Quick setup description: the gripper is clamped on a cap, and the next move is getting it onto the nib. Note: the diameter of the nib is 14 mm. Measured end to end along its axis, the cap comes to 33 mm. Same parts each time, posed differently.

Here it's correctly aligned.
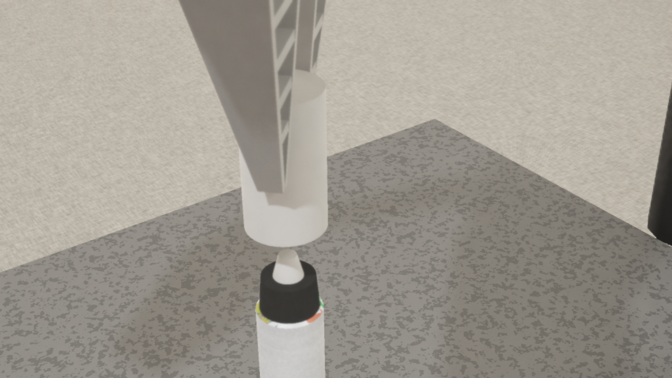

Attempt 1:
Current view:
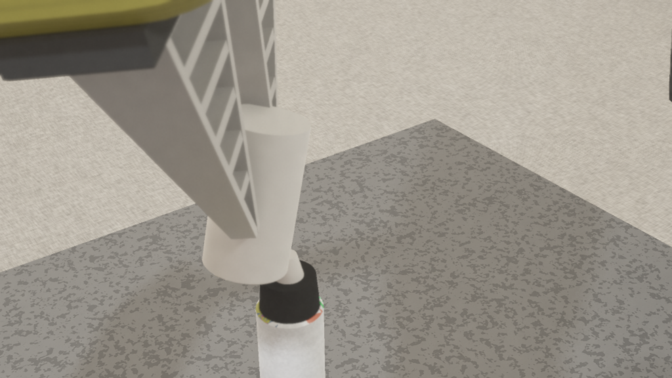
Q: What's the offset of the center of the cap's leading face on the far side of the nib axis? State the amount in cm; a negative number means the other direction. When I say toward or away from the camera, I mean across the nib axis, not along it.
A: -0.77

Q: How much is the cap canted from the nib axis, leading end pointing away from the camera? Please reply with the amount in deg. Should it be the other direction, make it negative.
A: -7.6

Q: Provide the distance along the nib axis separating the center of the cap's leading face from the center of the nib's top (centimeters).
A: 0.33 cm

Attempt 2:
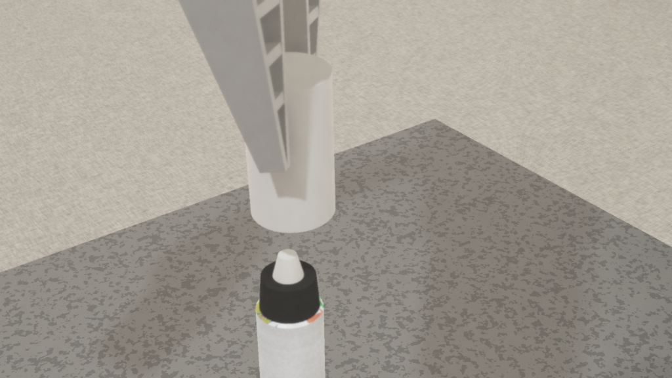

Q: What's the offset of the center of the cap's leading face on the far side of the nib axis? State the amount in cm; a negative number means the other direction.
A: -0.02

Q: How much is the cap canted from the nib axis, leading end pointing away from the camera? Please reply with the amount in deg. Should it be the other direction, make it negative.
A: 2.0

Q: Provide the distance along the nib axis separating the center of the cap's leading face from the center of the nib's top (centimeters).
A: 1.18 cm

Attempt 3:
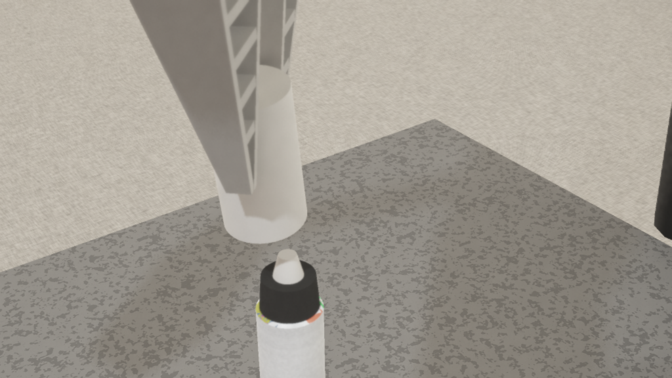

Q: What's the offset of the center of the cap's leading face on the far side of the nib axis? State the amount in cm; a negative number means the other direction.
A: 0.10

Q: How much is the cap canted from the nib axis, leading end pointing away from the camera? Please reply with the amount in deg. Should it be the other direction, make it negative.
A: 6.0

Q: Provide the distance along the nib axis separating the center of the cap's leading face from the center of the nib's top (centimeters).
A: 0.93 cm

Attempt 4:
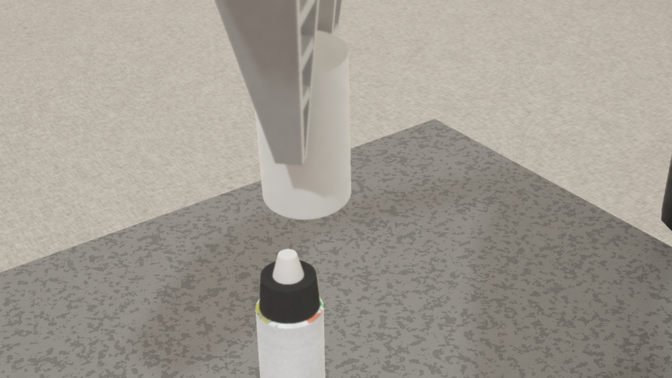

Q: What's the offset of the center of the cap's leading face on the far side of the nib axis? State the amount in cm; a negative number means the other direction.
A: -0.61

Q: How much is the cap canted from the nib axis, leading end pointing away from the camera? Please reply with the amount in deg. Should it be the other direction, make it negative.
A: 6.4

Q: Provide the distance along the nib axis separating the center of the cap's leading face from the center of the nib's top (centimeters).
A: 1.93 cm

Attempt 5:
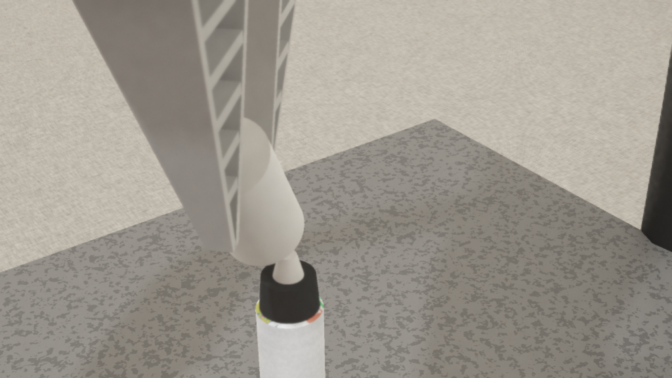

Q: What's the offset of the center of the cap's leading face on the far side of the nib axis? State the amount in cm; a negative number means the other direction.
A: 0.00

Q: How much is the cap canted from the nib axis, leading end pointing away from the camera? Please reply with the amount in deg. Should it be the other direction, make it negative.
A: 32.4

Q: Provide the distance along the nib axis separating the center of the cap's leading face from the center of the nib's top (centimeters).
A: 0.74 cm

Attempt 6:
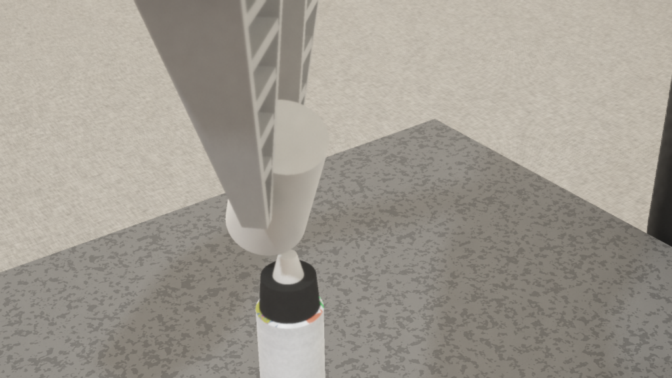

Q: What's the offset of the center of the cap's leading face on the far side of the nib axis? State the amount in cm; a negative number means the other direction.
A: 0.76

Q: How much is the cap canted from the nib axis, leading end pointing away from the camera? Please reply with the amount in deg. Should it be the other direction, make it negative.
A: 27.1

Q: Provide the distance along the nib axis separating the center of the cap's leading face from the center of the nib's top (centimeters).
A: 0.43 cm

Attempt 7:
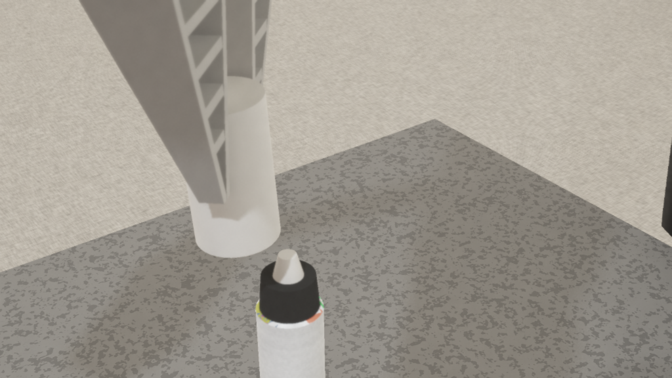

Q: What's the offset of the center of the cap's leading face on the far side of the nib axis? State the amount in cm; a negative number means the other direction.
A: -0.30

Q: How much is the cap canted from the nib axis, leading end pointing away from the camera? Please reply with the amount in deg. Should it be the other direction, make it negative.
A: 0.1

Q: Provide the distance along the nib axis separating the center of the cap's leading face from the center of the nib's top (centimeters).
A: 0.81 cm
